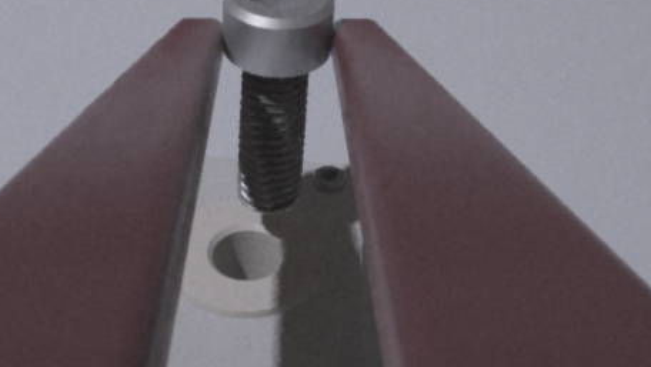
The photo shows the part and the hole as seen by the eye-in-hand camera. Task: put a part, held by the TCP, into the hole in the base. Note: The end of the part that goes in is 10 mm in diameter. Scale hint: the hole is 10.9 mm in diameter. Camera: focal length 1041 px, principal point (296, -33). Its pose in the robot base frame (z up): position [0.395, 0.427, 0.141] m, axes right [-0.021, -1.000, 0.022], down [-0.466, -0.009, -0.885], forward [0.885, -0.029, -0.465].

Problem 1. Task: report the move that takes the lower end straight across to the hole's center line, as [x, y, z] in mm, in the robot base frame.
[-4.9, 3.2, 0.0]
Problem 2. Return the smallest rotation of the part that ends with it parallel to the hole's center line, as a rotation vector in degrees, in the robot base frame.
[-2, 1, 0]
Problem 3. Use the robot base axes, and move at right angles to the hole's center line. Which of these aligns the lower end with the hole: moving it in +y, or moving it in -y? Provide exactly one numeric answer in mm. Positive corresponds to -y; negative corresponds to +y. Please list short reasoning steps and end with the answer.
Move right ≈ -3.2 mm, along [0.01, -1.00, 0.00]
Move away from the camera ≈ -4.9 mm, along [1.00, 0.01, 0.00]
y: -3.2 × -1.0 + -4.9 × 0.01 = 3.2 mm
=> -3.2
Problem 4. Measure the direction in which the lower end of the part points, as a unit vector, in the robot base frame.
[0.01, 0.03, -1.00]
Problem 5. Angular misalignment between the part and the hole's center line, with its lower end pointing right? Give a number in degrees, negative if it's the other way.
-2
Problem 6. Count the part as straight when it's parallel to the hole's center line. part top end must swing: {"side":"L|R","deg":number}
{"side":"L","deg":2}
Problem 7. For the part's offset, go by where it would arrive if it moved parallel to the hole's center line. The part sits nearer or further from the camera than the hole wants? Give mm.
Further, 4.9 mm.
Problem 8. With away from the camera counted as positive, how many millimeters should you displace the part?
-4.9 mm
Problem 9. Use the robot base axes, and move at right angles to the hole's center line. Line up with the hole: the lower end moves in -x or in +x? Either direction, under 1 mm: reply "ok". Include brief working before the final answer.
Move right ≈ -3.2 mm, along [0.01, -1.00, 0.00]
Move away from the camera ≈ -4.9 mm, along [1.00, 0.01, 0.00]
x: -3.2 × 0.01 + -4.9 × 1.0 = -4.9 mm
=> -x
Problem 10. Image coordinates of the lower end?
(268, 194)
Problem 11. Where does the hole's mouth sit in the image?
(247, 251)
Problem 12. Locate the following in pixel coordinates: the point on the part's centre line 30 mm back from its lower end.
(277, 29)
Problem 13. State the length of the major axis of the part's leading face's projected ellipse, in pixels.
62 px
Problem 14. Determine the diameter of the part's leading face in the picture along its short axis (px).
41 px
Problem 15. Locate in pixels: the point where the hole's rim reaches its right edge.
(283, 250)
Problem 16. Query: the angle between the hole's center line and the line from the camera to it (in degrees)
47 degrees
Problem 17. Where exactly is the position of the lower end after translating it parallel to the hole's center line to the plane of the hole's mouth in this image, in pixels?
(268, 229)
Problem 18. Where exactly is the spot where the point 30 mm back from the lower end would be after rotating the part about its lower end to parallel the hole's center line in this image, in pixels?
(270, 27)
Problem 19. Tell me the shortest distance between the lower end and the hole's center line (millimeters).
5.8 mm
